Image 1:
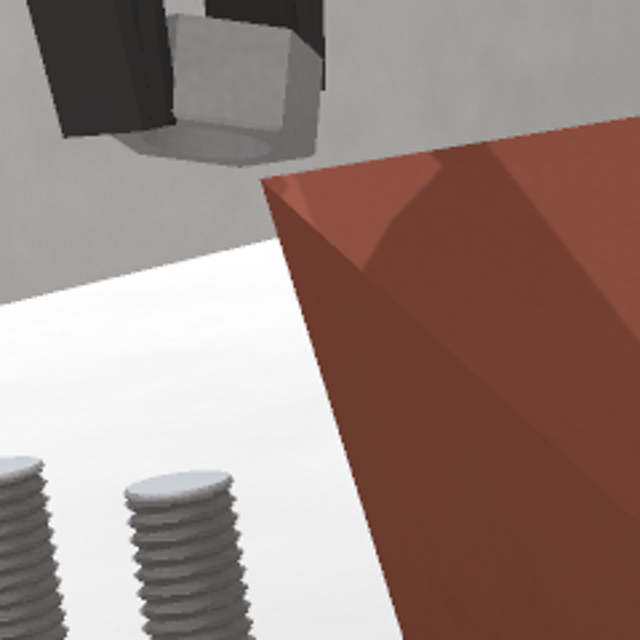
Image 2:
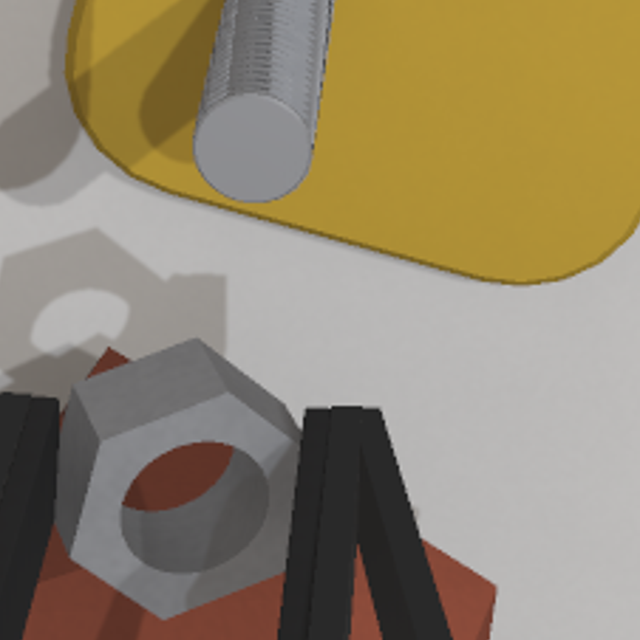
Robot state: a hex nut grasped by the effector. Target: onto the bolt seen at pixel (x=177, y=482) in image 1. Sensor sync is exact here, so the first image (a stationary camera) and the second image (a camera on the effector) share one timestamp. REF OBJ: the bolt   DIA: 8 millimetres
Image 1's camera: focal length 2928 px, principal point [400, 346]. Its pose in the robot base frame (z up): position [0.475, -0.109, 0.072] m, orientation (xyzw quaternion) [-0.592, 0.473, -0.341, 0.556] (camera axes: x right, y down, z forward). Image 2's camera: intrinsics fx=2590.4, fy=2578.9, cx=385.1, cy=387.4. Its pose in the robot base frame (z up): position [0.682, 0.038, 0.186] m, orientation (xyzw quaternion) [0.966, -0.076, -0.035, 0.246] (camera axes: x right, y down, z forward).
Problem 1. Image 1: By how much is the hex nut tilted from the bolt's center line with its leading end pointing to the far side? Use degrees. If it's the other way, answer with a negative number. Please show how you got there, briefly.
If it were straight, the hex nut would be seen about 86° from end-on
It's seen about 103° from end-on
Its back end leans 103 - 86 = 17° to the far side, so its leading end points to the near side
Answer: -17
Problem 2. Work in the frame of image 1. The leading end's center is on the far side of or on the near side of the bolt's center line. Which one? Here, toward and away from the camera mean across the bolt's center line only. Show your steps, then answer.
Image 1: leading end at [206, 143], bolt at [177, 482]
Image 2: leading end at [163, 447], bolt at [252, 150]
Let g be the gap along the axis, d the offset away from image 1's camera, and s the offset to the right in image 1
s ≈ 5.1 mm
In image 1 it looks 21.9 mm out along the axis: 0.98 g + 0.18 d = 21.9
In image 2 it looks 17.7 mm out along the axis: 0.41 g - 0.64 d + 0.65 s = 17.7
Solving: g = 23.7 mm, d = -7.3 mm
Answer: Near side
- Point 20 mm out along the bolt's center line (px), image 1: [138, 199]
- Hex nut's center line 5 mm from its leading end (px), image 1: [213, 70]
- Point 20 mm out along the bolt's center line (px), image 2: [225, 289]
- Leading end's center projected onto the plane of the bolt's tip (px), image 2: [201, 266]
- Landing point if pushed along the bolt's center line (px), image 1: [253, 492]
